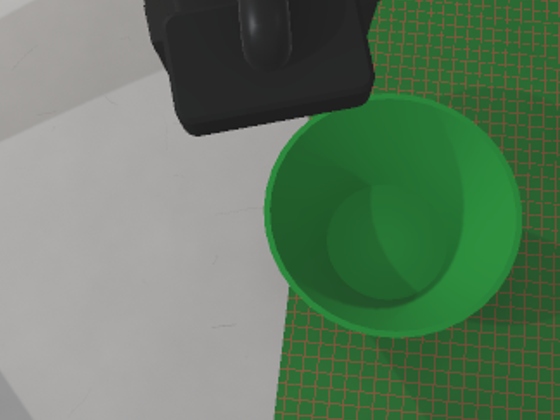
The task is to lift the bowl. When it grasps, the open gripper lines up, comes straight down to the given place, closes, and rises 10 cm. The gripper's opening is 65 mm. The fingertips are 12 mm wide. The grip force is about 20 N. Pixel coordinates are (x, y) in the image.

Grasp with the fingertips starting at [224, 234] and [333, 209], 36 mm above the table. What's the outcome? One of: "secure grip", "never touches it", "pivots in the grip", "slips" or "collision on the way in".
pivots in the grip
